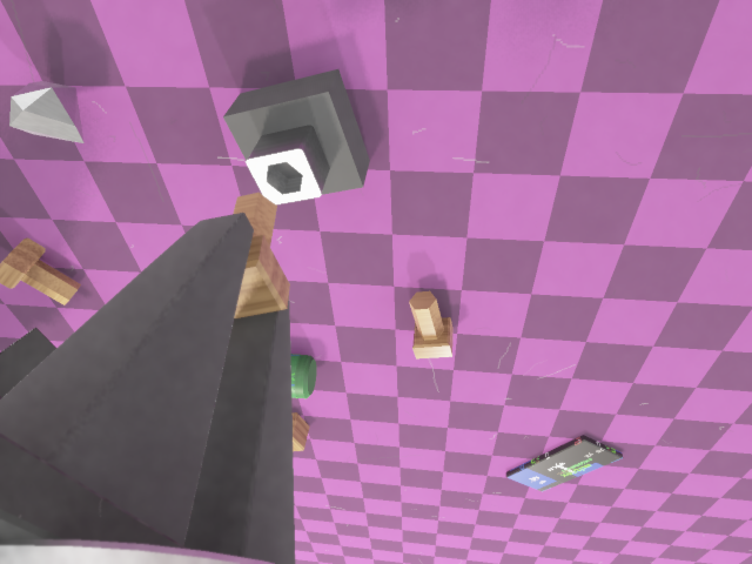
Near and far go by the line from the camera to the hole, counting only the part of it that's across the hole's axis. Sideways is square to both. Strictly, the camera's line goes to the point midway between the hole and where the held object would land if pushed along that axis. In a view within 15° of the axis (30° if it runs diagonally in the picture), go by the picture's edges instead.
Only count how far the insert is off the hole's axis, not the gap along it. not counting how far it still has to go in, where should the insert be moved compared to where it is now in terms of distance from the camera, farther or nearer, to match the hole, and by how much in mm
farther, 3.1 mm

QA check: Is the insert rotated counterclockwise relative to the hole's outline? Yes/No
No

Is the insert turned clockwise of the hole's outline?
Yes.

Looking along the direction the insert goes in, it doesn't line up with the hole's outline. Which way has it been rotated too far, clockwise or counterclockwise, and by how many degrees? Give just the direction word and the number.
clockwise 3.3

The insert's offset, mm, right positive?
-3.4 mm

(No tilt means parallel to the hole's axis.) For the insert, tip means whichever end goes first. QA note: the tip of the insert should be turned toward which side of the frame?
Right

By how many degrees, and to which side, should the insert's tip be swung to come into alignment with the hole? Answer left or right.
8.6 degrees, right
